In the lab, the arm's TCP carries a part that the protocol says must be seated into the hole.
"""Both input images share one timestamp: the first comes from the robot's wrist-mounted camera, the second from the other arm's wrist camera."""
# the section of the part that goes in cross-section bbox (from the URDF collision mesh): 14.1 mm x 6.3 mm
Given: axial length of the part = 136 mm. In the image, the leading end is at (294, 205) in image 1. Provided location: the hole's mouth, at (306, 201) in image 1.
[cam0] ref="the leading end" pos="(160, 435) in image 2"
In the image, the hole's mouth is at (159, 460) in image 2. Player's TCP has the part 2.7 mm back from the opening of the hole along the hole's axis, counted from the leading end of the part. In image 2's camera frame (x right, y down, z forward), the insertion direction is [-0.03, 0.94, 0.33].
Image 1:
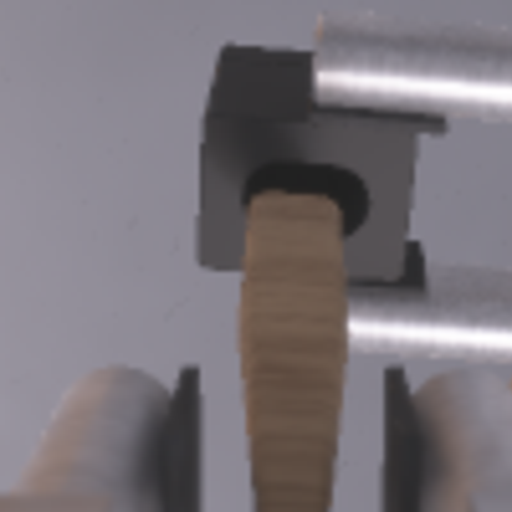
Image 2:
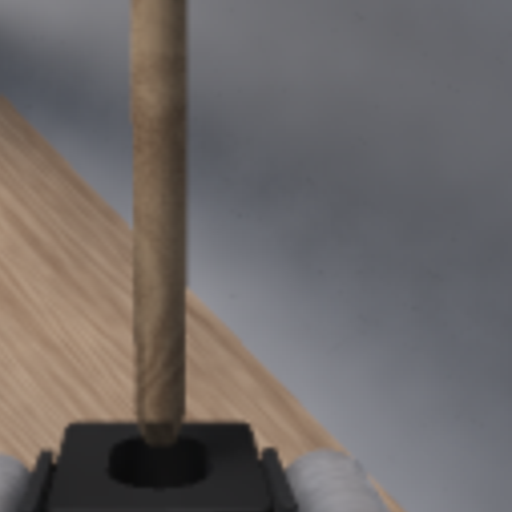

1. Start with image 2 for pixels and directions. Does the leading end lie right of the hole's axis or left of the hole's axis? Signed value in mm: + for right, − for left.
0.1
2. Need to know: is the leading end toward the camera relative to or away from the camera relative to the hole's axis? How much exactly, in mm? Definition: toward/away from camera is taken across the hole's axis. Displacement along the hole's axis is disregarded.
Away, 1.8 mm
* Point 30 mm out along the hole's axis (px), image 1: (307, 270)
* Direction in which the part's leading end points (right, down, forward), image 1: [-0.08, -0.43, 0.90]
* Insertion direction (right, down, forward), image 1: [-0.08, -0.43, 0.90]
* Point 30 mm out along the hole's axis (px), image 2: (157, 220)
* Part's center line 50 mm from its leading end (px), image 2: (159, 13)
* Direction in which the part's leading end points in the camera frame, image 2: [-0.03, 0.95, 0.33]
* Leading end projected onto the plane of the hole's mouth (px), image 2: (160, 455)
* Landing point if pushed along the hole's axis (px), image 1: (294, 199)
